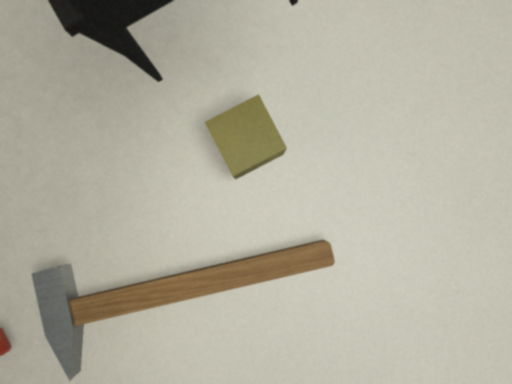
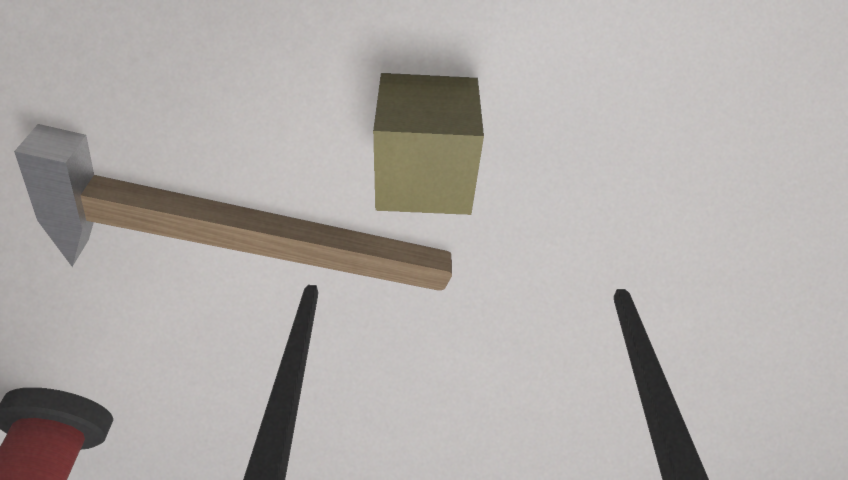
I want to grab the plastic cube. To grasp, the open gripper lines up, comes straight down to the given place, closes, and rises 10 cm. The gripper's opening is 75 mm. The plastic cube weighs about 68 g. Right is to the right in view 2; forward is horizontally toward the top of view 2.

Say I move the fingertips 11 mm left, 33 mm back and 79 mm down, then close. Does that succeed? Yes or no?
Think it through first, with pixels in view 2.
Open fingertips: (332, 180) and (520, 182)
Their height above the table: 47 mm
Way in: clear.
Between the pads: nothing. They close 5 mm short of it.
Answer: No

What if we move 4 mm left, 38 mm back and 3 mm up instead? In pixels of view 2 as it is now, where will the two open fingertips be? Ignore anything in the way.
(323, 372) and (571, 376)

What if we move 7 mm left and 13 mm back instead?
(299, 317) and (576, 321)

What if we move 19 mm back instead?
(327, 329) and (596, 333)

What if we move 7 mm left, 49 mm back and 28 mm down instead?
(330, 309) and (540, 312)

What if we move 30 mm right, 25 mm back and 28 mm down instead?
(436, 266) and (669, 269)

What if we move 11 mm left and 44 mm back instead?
(303, 374) and (542, 377)

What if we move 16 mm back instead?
(326, 324) and (599, 328)
